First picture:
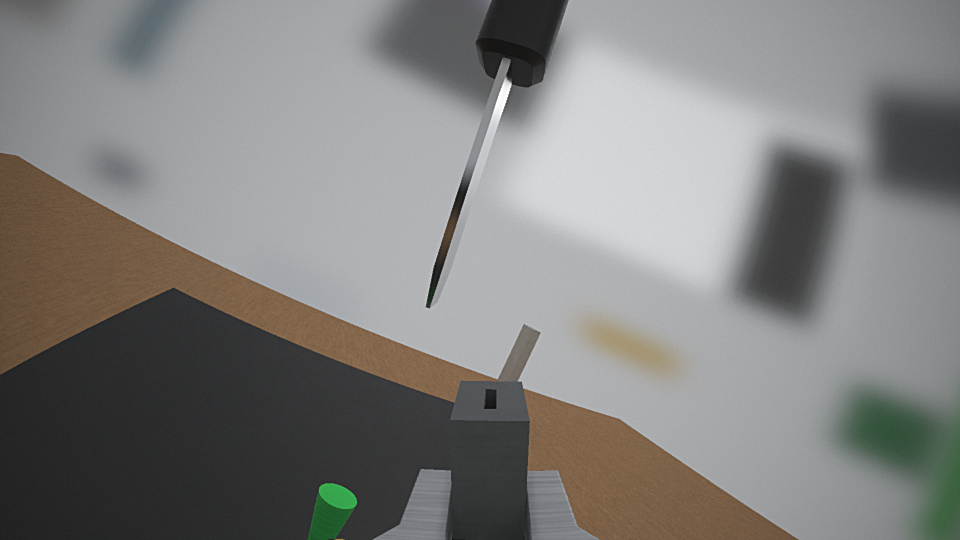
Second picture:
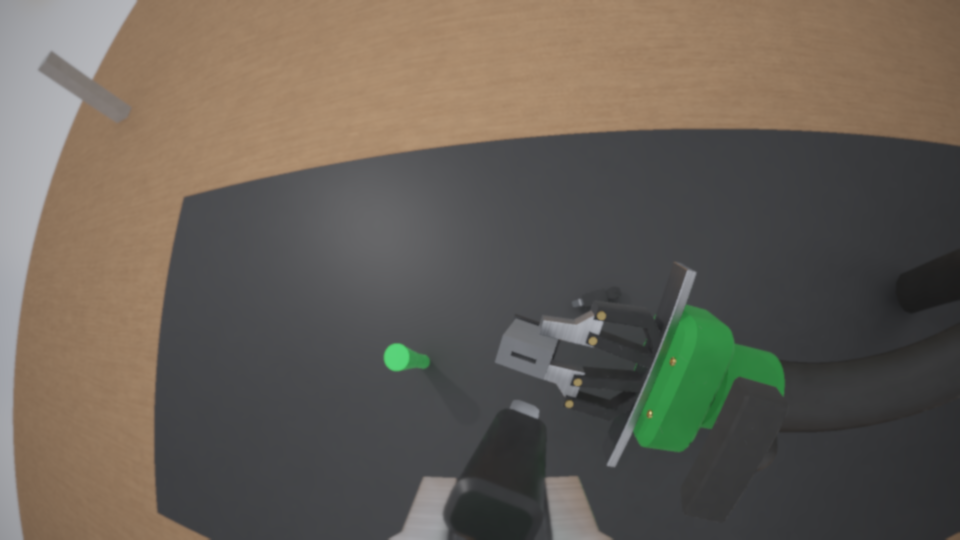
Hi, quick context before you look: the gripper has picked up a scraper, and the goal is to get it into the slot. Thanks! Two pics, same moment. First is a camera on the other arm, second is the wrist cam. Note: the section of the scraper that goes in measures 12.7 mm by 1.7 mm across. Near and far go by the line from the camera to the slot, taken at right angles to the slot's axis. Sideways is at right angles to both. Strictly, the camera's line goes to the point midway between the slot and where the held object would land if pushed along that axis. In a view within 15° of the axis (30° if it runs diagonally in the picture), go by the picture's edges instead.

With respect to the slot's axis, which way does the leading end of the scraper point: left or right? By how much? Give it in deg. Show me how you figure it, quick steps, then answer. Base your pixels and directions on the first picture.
Leading end at x=431, y=304
50 mm back along its center line: x=506, y=73
If it were straight, that would be at x=435, y=68
The difference has a component of 71.4 px right
At about 4.79 px/mm, that's 71.4 / 4.79 = 14.9 mm
Its back end leans asin(14.9 / 50) = 17° that way, so its leading end points left
Answer: 17° left
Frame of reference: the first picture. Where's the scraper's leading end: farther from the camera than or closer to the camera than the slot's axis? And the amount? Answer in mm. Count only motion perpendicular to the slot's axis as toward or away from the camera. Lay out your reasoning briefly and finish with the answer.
The first picture: leading end at x=431, y=304, slot at x=490, y=398
The second picture: leading end at x=526, y=403, slot at x=523, y=357
Let g be the gap along the axis, d the offset away from the first picture's camera, and s the offset to the right in the first picture
s ≈ -12.8 mm
In the first picture it looks 18.6 mm out along the axis: 0.94 g + 0.34 d + 0.02 s = 18.6
In the second picture it looks 11.9 mm across the axis (right is positive): -0.97 d - 0.24 s = 11.9
Solving: g = 23.4 mm, d = -9.1 mm
Answer: 9.1 mm closer
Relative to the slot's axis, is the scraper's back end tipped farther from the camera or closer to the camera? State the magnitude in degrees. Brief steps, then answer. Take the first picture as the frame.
If it were straight, the scraper would be seen about 83° from end-on
It's seen about 78° from end-on
Its back end leans 83 - 78 = 5° closer to the camera, so its leading end points farther from the camera
Answer: 5° closer
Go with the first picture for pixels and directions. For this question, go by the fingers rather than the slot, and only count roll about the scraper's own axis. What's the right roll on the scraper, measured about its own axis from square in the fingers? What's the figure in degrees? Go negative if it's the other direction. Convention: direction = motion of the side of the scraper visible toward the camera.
-22
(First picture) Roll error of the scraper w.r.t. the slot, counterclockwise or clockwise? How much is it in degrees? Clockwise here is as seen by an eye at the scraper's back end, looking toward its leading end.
2° clockwise
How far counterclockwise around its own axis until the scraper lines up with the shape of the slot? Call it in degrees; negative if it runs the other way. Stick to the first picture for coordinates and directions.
+2
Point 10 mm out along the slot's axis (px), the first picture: x=491, y=357
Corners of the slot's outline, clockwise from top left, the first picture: x=485, y=389, x=496, y=389, x=496, y=409, x=483, y=408
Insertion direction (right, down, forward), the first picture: [-0.01, 1.00, 0.04]
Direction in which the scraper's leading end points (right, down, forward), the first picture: [-0.31, 0.95, 0.09]
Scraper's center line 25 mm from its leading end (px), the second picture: x=523, y=415
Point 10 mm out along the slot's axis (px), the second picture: x=519, y=364
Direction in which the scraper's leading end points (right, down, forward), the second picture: [0.16, 0.11, 0.98]
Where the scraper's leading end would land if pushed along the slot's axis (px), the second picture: x=534, y=383
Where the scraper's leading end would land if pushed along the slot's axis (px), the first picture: x=433, y=412
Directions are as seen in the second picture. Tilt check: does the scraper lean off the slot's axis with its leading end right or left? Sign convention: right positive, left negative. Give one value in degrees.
-1
